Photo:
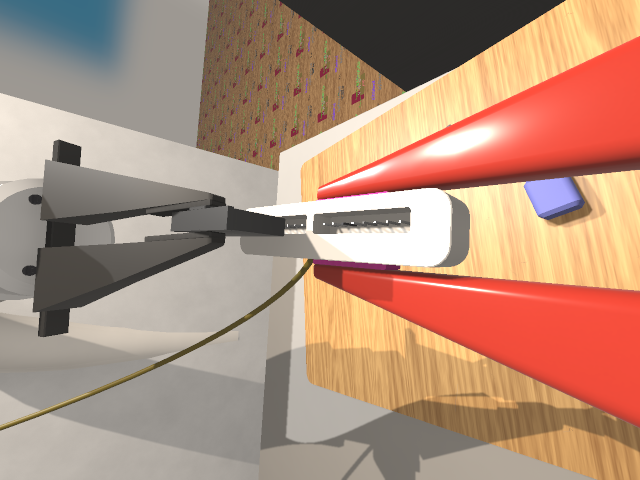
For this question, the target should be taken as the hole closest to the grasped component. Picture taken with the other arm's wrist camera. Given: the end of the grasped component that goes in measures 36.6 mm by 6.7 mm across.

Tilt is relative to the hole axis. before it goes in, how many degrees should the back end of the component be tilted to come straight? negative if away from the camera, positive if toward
-2°
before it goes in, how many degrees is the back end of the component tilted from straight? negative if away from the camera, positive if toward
+2°
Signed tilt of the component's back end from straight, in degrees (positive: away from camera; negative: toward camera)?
-2°
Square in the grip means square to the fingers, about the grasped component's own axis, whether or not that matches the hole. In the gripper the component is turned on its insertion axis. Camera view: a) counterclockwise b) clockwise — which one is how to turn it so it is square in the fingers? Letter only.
a
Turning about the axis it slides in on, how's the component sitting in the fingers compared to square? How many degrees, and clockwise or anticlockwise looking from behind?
4 degrees clockwise
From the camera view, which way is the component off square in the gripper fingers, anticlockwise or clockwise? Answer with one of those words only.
clockwise
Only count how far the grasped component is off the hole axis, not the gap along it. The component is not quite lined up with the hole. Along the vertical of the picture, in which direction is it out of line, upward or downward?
Downward
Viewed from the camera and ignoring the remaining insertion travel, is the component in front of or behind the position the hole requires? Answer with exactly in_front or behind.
behind
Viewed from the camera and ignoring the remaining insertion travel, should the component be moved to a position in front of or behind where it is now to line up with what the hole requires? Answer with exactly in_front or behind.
in_front
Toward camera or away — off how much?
3 mm away from the camera.
